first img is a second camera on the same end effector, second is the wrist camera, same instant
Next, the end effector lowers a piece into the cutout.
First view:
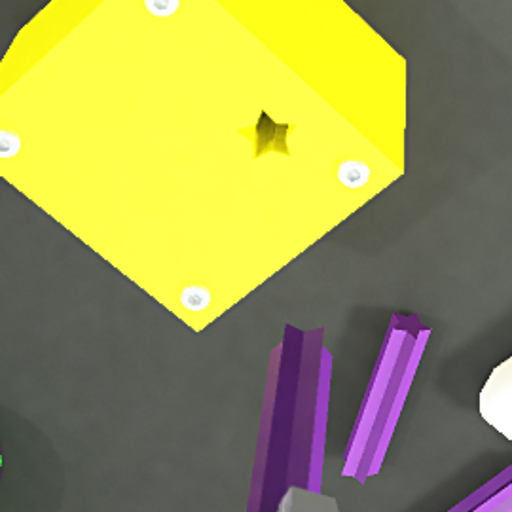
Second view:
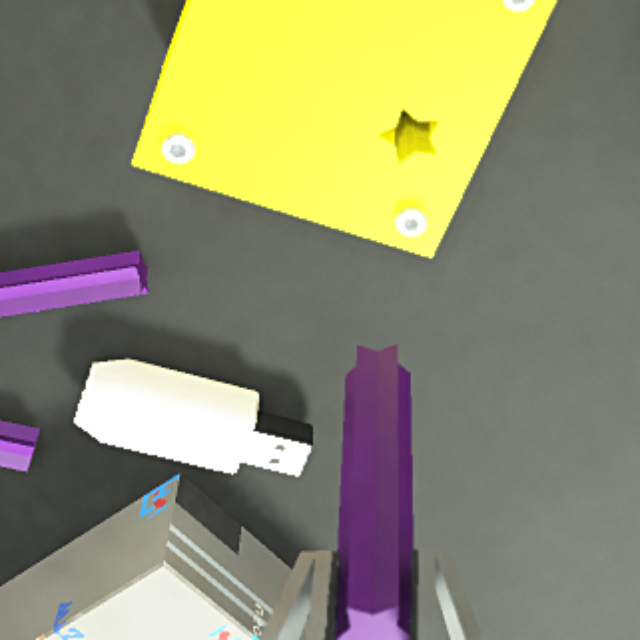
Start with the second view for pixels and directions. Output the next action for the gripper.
Twist the piece 22 deg clockwise, as seen from its back end. Shift the piece 5 mm to the right and 11 mm toward the viewer. Then push it straight in.
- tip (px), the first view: (302, 345)
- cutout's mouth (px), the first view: (268, 136)
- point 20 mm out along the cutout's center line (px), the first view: (253, 210)
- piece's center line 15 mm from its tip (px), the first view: (292, 427)
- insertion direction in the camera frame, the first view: [0.02, -0.46, 0.89]
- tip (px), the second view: (378, 366)
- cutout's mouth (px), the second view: (411, 136)
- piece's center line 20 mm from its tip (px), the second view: (376, 482)
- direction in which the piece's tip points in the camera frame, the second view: [-0.07, -0.45, 0.89]
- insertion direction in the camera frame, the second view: [-0.07, -0.45, 0.89]
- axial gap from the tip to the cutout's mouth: 38 mm
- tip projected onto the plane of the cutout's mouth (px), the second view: (380, 200)
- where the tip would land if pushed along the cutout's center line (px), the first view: (321, 184)
